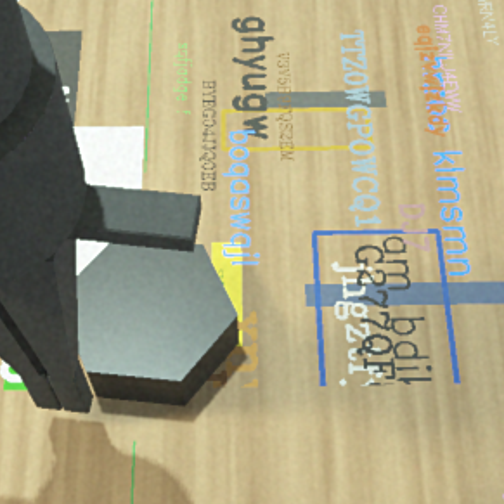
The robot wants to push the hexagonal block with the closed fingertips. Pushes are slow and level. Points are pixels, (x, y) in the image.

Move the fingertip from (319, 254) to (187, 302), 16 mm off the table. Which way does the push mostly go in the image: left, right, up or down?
left

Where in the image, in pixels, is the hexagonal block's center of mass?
(149, 320)

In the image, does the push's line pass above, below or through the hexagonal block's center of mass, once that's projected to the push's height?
Through it

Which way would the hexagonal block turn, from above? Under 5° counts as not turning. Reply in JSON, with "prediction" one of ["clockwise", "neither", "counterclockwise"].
{"prediction": "neither"}
